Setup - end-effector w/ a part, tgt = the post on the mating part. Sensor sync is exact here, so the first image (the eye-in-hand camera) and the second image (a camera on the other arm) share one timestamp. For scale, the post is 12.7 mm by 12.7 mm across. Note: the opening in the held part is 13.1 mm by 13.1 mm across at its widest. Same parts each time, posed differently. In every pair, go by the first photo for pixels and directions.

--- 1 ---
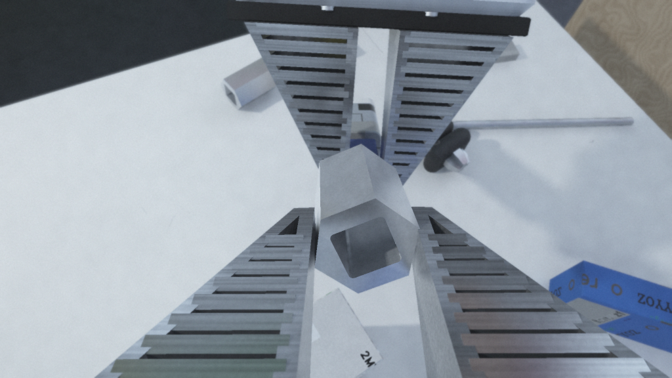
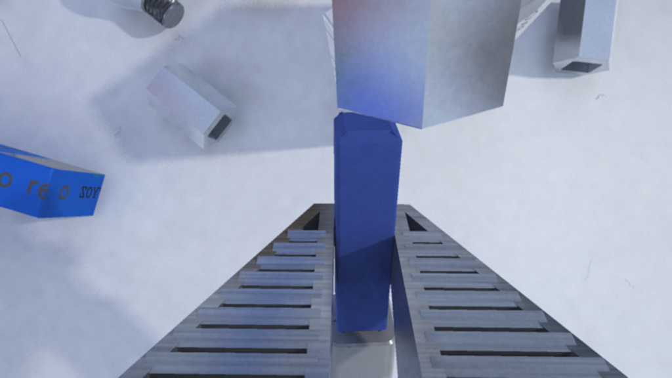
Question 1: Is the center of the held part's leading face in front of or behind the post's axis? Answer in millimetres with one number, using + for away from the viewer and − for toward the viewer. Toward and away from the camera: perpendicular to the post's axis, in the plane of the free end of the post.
-18.8

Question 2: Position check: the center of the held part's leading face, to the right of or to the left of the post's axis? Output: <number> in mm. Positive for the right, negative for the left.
-3.2

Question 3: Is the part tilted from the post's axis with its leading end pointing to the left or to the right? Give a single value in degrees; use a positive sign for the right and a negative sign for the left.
-3

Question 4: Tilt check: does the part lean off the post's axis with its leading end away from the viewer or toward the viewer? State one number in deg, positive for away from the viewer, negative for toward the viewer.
2
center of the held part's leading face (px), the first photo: [354, 184]
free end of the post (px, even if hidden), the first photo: [367, 214]
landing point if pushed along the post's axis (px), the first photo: [353, 166]

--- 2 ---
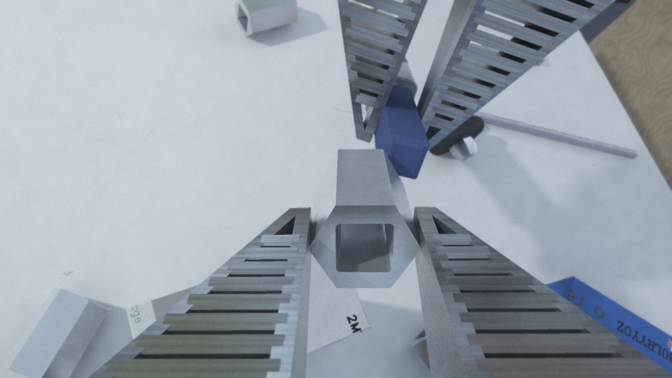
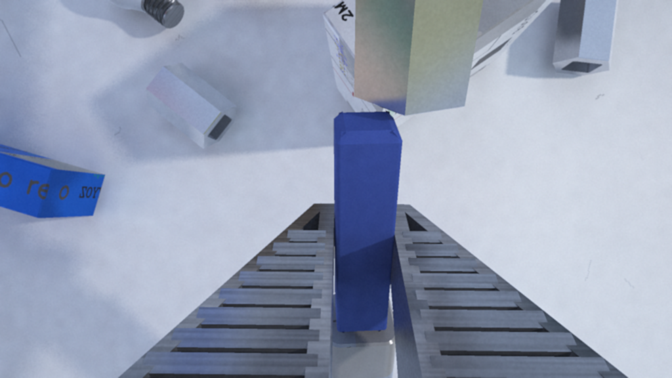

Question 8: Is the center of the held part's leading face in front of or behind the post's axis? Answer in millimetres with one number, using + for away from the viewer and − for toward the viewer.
5.3

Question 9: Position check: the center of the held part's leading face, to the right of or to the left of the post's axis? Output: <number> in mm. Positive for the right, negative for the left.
-13.4

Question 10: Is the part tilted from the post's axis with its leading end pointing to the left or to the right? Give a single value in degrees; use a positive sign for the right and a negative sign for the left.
-2

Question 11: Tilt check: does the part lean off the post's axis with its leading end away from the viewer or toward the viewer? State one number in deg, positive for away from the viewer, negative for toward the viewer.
3
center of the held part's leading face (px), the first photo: [360, 184]
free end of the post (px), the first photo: [403, 159]
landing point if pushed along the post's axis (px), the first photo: [360, 180]
